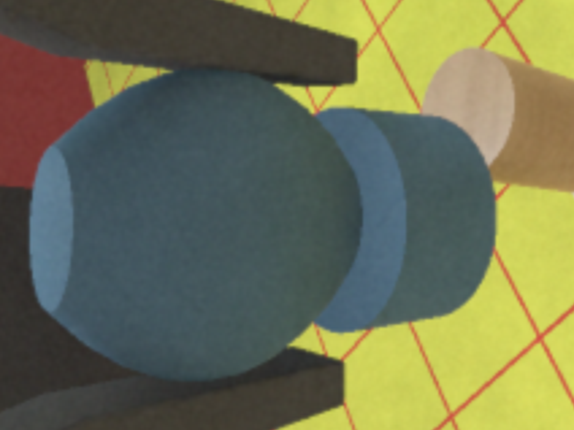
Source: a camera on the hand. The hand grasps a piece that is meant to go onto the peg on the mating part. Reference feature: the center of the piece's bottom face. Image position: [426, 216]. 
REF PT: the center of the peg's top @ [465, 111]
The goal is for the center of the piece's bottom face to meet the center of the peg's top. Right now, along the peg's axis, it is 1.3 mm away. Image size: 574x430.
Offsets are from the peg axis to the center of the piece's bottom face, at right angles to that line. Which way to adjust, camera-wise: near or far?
Near.

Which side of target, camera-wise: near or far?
Far.

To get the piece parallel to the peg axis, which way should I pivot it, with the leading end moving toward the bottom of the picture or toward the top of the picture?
down

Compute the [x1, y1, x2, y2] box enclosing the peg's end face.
[420, 47, 514, 177]

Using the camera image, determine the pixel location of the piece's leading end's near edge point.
[498, 232]

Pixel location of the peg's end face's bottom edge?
[454, 176]

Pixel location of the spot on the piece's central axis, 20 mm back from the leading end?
[288, 221]

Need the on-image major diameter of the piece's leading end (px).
201 px

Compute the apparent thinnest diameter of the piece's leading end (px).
133 px

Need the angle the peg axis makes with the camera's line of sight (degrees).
47°

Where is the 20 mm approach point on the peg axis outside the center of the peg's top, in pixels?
[336, 81]

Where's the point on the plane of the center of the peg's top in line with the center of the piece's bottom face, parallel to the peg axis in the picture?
[434, 216]

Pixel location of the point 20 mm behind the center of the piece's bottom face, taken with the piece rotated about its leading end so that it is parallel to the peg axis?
[291, 205]
